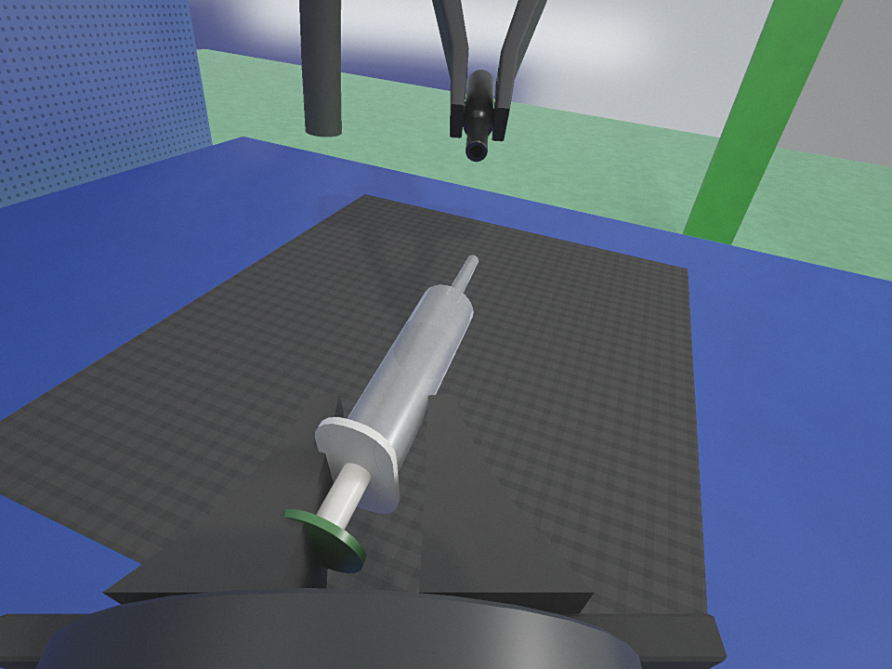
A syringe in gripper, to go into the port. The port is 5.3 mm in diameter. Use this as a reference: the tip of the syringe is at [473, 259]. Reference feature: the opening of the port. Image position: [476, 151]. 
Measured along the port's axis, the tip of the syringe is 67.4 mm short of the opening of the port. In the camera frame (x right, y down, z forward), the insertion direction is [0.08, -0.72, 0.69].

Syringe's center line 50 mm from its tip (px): [408, 379]
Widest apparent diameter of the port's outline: 14 px
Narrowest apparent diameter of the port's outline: 13 px
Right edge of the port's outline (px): [483, 152]
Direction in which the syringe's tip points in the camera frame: [0.33, -0.64, 0.69]
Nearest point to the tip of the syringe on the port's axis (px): [469, 258]
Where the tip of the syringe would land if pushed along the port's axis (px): [479, 152]
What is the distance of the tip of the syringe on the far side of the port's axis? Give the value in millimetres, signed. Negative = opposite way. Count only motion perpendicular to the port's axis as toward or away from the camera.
0.3
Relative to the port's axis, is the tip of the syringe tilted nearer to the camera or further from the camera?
Further
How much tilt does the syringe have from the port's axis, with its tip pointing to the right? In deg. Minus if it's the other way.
15
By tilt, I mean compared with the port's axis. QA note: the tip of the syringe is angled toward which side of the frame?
Right
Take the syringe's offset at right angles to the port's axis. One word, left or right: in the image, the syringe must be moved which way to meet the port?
left
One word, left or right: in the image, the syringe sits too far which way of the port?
right
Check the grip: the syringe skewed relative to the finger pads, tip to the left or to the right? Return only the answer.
Right
